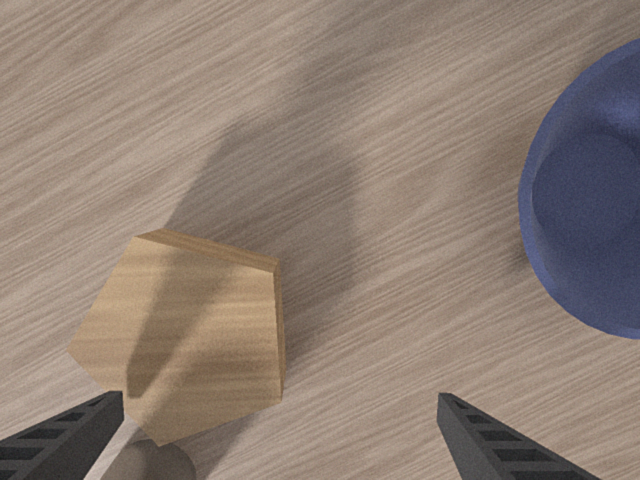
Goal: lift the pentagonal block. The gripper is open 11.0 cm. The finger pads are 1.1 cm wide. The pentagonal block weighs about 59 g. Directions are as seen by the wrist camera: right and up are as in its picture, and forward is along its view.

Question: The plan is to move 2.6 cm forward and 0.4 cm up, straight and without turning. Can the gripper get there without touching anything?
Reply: No.
